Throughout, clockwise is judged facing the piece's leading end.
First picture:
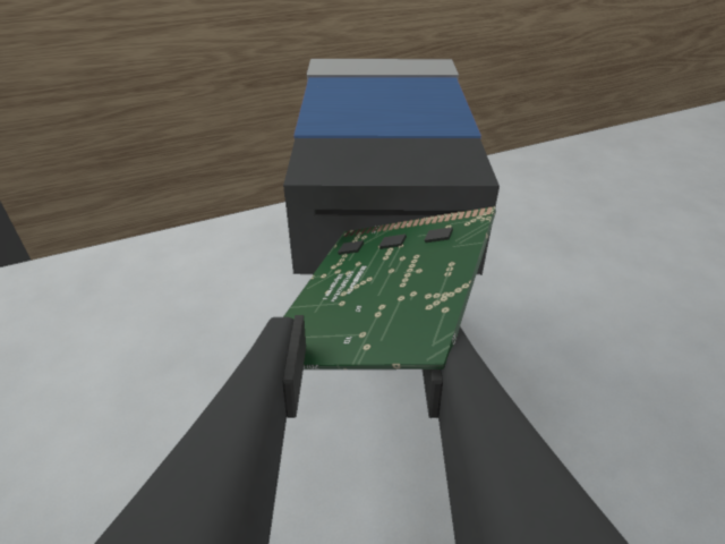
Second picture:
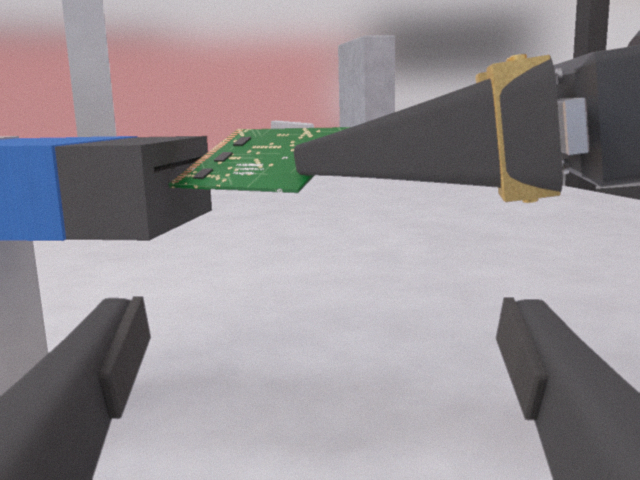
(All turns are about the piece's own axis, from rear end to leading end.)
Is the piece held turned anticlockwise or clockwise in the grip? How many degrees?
clockwise, 23°
